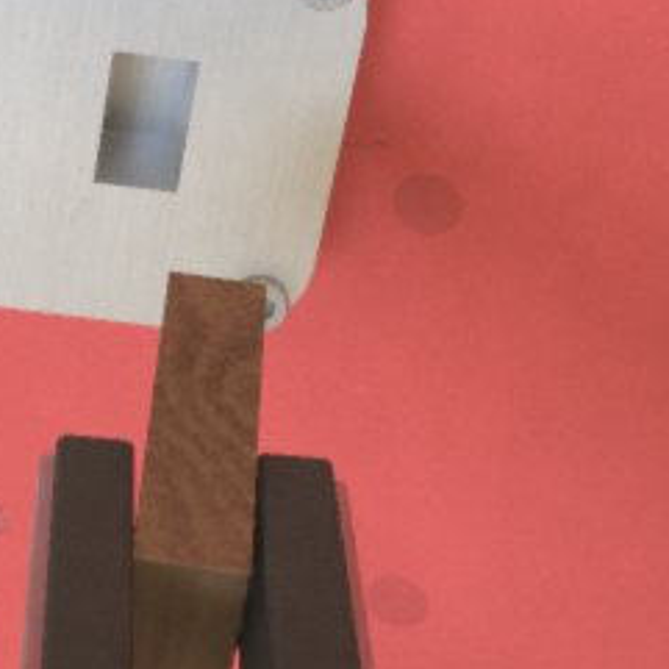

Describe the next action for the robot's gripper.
Swing the grasped block's back end 6° right and 7° towards the camera, pivoting on its leading end. Roll it 2° clockwise, as seen from its back end. Shift the grasped block 6 mm left and 3 mm towards the camera. Then slide it straight in.

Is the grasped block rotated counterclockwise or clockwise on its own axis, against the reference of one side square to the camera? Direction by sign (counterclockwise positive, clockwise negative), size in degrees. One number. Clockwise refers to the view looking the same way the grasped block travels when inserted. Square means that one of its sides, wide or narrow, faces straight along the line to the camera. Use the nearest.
-3

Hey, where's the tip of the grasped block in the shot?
[207, 342]

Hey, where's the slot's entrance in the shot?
[145, 123]

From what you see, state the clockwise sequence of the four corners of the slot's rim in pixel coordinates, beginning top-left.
[113, 50], [199, 61], [177, 193], [93, 182]

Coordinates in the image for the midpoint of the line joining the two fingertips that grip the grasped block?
[185, 515]

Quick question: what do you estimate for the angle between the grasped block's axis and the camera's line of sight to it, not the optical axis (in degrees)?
42°

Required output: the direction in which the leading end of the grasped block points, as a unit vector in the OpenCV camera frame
[0.13, -0.54, 0.83]

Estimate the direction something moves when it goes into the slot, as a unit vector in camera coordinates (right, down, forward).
[0.04, -0.43, 0.90]

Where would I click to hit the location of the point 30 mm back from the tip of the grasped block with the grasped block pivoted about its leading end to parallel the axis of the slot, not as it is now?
[219, 561]

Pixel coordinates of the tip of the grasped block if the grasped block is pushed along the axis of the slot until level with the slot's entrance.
[196, 143]
